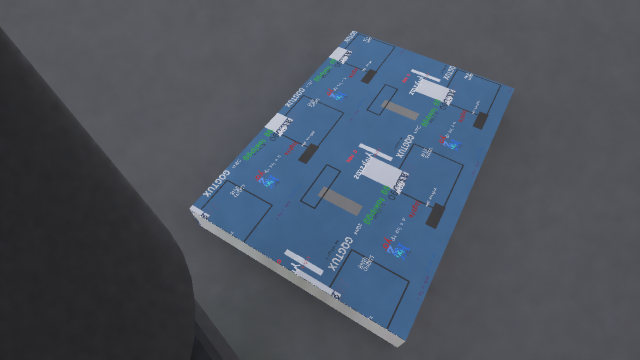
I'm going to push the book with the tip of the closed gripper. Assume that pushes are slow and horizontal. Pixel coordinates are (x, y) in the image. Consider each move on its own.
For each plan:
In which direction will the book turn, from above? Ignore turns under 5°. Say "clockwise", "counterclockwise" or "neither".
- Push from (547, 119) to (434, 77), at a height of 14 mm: counterclockwise
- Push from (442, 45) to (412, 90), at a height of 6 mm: neither
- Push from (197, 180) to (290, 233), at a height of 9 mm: counterclockwise
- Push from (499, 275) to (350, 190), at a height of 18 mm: clockwise
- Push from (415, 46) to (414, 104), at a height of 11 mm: clockwise
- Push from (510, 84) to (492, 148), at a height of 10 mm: clockwise
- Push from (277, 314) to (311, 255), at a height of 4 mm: neither
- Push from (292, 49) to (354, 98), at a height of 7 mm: clockwise
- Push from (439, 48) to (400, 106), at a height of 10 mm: neither
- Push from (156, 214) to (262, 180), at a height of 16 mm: counterclockwise
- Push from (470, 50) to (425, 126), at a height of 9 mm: clockwise
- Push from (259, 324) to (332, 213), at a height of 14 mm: neither
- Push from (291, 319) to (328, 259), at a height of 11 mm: neither
